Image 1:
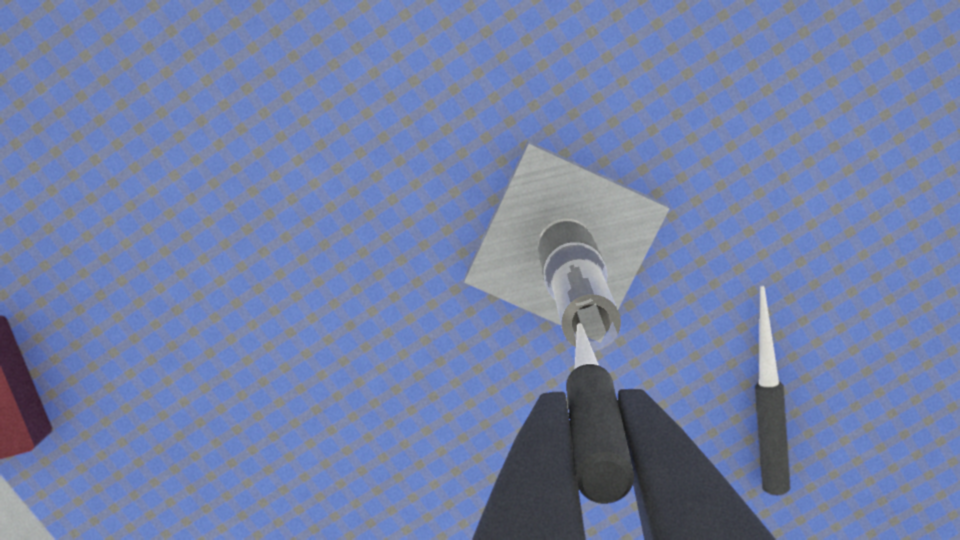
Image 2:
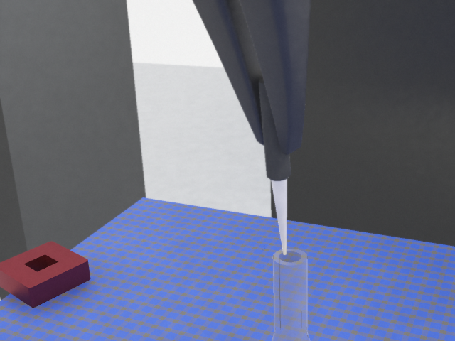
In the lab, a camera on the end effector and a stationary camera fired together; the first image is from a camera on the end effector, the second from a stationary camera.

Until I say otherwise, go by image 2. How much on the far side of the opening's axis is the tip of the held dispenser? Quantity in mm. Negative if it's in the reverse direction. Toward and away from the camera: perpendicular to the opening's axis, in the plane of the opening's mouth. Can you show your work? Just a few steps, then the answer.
Image 2: tip at (284,254), opening at (290,256)
Image 1: tip at (579,326), opening at (591,323)
Let g be the gap along the axis, d the offset away from image 2's camera, and s the offset to the right in image 2
s ≈ -2.0 mm
In image 2 it looks 1.0 mm out along the axis: 0.87 g + 0.49 d = 1.0
In image 1 it looks -0.1 mm out along the axis: 0.31 g - 0.78 d - 0.54 s = -0.1
Solving: g = 0.2 mm, d = 1.6 mm
So: +1.6

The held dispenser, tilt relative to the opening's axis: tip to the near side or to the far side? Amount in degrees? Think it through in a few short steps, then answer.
If it were straight, the held dispenser would be seen about 61° from end-on
It's seen about 61° from end-on
Its back end leans 61 - 61 = 0°
So: 0°

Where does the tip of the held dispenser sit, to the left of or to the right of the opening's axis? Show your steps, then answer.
Tip at (284,254), opening at (290,256)
Gap along the axis ≈ 0.2 mm
Pushed straight in, it lands at (284,254)
Its miss has a component of 5.3 px left
Scale that way ≈ 2.61 px/mm
Offset = 5.3 / 2.61 = 2.0 mm
So: Left

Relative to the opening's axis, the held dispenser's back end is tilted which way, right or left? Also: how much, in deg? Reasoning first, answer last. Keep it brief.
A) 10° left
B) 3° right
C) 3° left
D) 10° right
Tip at (284,254)
50 mm back along its center line: (275,131)
If it were straight, that would be at (283,130)
The difference has a component of 7.7 px left
At about 2.81 px/mm, that's 7.7 / 2.81 = 2.7 mm
Its back end leans asin(2.7 / 50) = 3° that way, so its tip points right
So: C
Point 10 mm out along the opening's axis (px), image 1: (595,336)
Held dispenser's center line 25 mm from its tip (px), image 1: (586,369)
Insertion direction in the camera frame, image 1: [0.01, -0.24, 0.97]
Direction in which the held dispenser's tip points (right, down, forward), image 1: [0.04, -0.29, 0.96]
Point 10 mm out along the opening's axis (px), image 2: (289,233)
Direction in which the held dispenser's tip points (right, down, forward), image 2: [0.10, 0.93, 0.36]
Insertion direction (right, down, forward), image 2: [0.04, 0.93, 0.37]
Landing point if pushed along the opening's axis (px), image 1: (579,325)

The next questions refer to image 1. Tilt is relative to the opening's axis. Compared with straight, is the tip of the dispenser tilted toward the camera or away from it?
The tip is tilted 2° toward the camera.

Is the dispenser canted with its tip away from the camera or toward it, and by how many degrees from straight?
Tip toward the camera, 2°
